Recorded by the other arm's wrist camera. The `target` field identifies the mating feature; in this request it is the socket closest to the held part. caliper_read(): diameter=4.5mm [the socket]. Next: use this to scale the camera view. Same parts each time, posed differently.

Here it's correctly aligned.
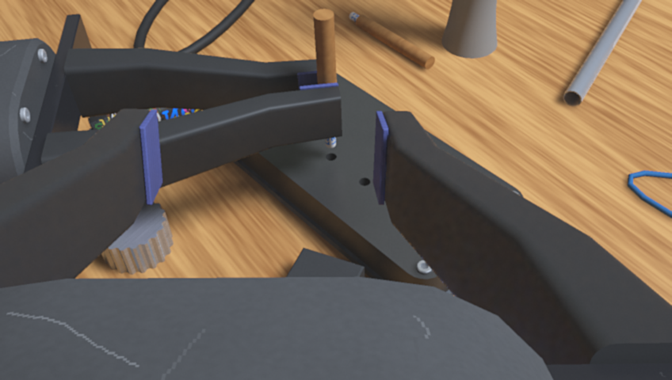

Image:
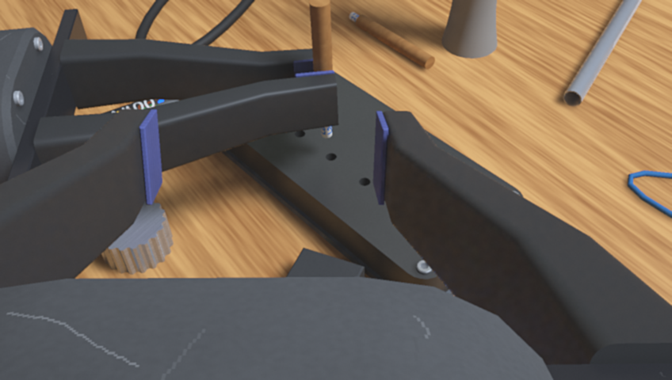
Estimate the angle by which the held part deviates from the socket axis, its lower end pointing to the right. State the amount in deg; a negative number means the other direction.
0

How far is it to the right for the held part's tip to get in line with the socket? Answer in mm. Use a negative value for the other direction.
1

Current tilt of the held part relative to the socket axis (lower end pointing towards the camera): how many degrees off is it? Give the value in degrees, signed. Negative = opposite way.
0

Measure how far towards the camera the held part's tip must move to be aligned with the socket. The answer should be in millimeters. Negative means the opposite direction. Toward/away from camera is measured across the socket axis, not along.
2

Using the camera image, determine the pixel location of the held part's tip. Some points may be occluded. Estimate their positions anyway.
(326, 134)

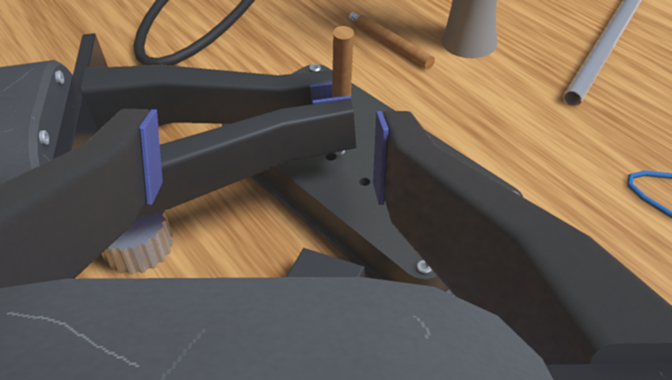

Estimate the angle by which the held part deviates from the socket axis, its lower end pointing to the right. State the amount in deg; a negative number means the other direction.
-3

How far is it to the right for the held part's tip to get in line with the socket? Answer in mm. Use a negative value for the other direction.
-4

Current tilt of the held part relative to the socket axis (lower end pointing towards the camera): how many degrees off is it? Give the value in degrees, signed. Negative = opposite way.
-5

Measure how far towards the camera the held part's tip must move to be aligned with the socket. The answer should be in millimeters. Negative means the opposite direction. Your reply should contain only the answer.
0

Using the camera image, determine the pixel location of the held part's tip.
(339, 151)

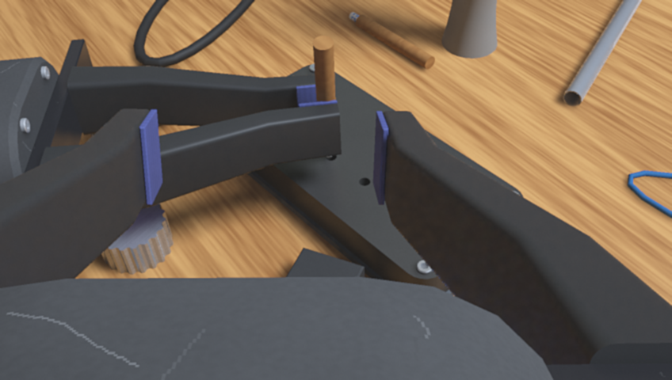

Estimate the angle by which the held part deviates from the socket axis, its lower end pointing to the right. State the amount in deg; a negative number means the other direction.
0

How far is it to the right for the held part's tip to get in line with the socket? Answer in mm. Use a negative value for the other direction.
1

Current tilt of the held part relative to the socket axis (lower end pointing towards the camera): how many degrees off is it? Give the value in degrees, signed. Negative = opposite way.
-8

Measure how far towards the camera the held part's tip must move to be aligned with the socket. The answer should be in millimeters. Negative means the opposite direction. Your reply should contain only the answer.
0

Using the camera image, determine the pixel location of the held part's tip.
(328, 153)

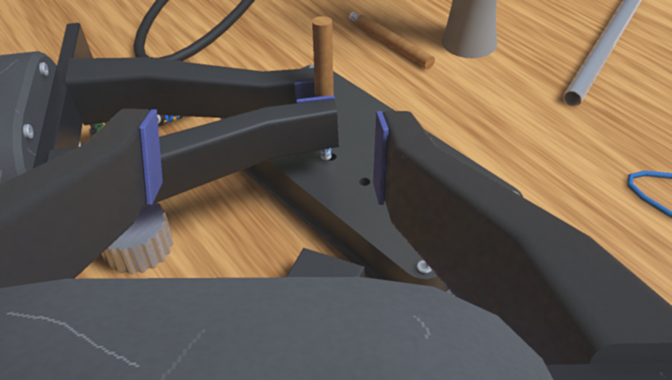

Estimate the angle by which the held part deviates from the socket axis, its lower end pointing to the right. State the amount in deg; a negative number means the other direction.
-2

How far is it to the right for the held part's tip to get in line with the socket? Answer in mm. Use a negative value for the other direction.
2

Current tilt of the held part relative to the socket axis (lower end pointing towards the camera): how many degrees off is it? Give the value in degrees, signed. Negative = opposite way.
6

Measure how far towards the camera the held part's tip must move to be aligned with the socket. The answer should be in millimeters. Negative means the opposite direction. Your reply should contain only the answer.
-1

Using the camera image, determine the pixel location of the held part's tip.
(325, 156)

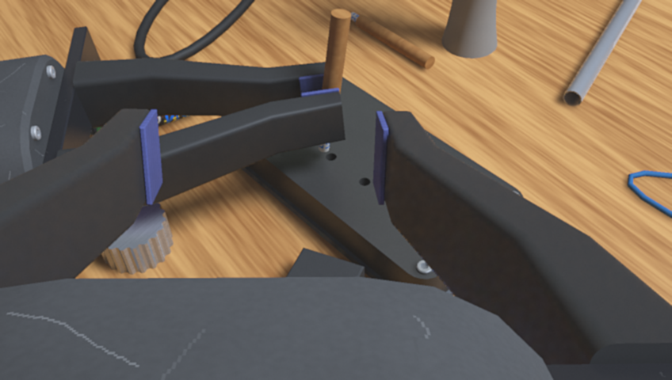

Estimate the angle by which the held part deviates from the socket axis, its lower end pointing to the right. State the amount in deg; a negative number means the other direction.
-9

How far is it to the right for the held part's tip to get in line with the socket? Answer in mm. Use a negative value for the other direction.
3

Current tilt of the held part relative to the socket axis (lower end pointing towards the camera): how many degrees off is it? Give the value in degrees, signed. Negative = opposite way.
5

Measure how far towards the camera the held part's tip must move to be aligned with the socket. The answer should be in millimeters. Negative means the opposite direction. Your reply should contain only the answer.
0

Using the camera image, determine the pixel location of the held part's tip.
(323, 149)

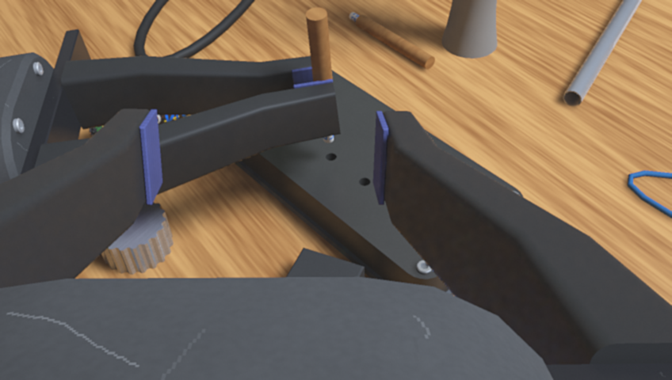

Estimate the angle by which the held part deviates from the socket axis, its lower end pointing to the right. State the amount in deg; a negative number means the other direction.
2

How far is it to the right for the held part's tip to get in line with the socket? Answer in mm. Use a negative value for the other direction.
1

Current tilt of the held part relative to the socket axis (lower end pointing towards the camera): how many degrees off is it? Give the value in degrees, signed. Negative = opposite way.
-4

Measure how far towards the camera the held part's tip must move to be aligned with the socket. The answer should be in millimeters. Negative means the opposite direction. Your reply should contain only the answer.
-1

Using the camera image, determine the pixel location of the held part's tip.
(328, 139)
